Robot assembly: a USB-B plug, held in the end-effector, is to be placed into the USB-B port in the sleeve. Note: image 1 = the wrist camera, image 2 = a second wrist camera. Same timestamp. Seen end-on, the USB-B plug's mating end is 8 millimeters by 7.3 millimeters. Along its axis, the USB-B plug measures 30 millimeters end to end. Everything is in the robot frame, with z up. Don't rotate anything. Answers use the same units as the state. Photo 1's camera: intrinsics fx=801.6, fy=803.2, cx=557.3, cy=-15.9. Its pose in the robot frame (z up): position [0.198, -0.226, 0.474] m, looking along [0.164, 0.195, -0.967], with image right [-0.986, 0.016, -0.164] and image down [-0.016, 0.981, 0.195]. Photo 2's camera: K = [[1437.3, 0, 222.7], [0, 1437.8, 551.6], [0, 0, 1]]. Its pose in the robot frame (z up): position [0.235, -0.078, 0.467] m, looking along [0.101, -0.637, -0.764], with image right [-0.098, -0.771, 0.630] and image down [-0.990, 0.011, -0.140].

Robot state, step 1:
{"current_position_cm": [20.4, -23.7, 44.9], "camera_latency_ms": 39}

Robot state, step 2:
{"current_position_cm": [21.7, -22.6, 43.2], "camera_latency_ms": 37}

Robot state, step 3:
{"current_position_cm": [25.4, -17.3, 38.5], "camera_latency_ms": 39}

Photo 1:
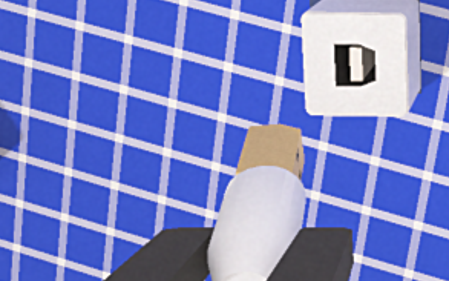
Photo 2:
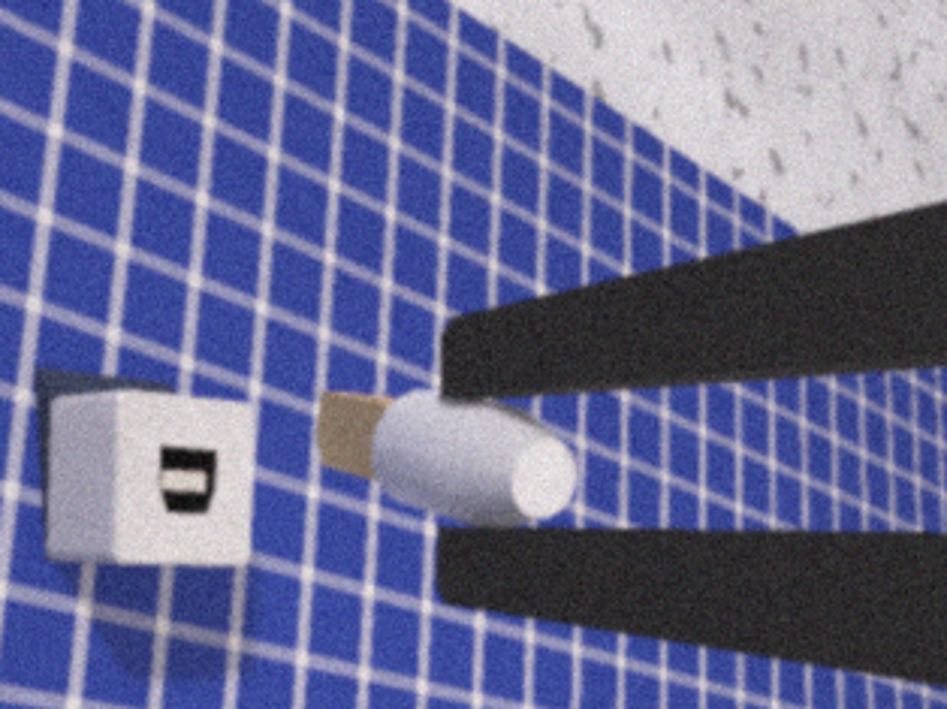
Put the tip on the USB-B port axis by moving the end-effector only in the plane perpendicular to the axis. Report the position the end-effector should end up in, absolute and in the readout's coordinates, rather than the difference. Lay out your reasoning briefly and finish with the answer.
Now at [25.4, -17.3, 38.5]
Move by [-0.4, -0.3, -0.1]
x: 25.4 - 0.4 = 25.0
y: -17.3 - 0.3 = -17.6
z: 38.5 - 0.1 = 38.4
Answer: [25.0, -17.6, 38.4]

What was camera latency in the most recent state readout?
39 ms

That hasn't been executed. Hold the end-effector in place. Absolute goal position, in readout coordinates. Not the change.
[25.4, -17.3, 38.5]
